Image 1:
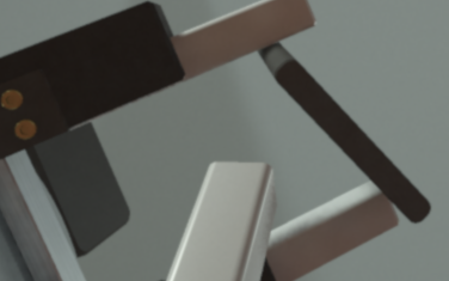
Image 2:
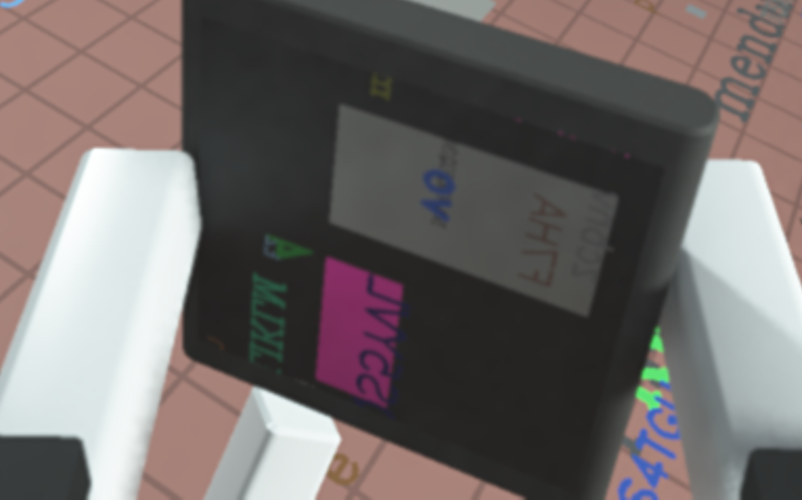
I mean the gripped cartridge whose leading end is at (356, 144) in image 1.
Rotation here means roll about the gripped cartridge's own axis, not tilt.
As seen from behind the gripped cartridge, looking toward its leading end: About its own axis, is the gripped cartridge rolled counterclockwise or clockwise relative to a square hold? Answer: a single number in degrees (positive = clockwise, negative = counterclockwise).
+19.9

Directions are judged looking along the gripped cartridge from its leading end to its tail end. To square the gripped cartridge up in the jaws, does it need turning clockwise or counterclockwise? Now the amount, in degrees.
clockwise, 19.9 deg

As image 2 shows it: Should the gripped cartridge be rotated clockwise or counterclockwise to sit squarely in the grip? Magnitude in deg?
counterclockwise, 19.9 deg

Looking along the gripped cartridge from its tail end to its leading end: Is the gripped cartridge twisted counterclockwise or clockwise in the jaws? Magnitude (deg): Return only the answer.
clockwise, 19.9 deg
